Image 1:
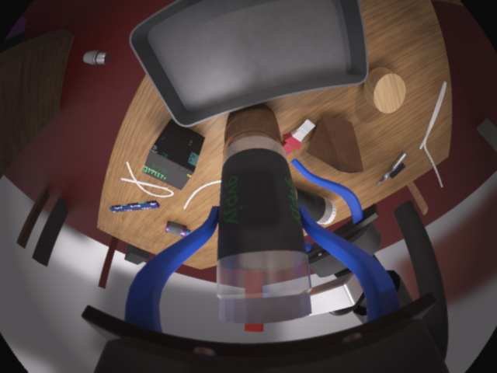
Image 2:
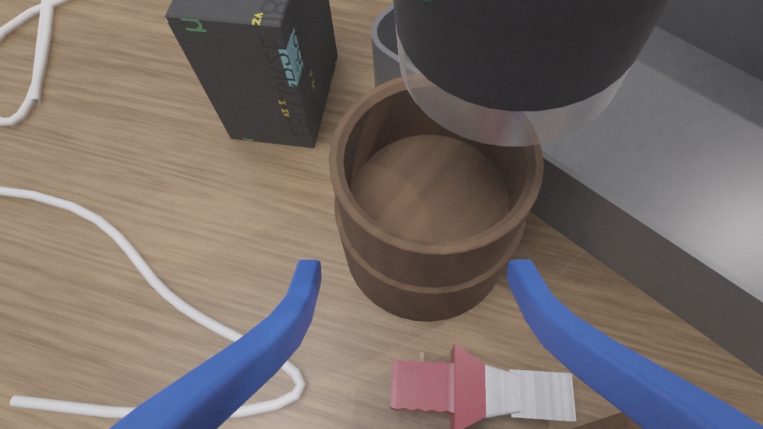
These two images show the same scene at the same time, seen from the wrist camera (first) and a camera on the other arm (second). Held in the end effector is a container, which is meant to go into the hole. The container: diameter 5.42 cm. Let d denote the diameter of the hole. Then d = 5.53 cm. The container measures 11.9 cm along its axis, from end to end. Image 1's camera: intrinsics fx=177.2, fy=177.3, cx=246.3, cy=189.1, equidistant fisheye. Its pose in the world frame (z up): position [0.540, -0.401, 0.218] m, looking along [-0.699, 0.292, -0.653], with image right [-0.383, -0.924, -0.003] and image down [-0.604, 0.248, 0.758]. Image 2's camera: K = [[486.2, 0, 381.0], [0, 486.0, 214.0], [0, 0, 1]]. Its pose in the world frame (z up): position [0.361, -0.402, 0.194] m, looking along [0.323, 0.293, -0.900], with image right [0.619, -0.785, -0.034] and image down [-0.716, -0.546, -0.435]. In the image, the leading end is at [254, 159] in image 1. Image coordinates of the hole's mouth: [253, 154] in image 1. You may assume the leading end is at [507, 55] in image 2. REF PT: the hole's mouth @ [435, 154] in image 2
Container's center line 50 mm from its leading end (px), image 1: [258, 211]
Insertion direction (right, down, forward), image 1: [0.00, -0.76, 0.65]
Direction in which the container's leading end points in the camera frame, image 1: [-0.03, -0.81, 0.58]
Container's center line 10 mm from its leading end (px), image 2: [513, 26]
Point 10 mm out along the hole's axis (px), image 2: [437, 134]
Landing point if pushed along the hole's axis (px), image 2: [487, 127]
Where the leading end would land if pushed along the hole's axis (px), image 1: [253, 140]
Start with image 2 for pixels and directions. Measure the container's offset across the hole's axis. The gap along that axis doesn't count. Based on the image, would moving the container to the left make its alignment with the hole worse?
No
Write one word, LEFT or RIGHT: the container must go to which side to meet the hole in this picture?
LEFT
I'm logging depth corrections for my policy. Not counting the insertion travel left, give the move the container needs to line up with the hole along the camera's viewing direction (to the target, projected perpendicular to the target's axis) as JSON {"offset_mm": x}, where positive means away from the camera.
{"offset_mm": -12.7}
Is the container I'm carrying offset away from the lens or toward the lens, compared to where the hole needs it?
It's offset away from the lens.
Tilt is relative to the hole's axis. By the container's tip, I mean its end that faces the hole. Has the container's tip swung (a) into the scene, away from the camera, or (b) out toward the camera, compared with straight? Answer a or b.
a
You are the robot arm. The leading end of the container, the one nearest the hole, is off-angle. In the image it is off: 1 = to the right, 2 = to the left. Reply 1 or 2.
1
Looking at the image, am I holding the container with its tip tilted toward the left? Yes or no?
No
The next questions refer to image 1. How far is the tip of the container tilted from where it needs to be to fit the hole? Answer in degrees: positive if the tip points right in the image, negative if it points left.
-2°
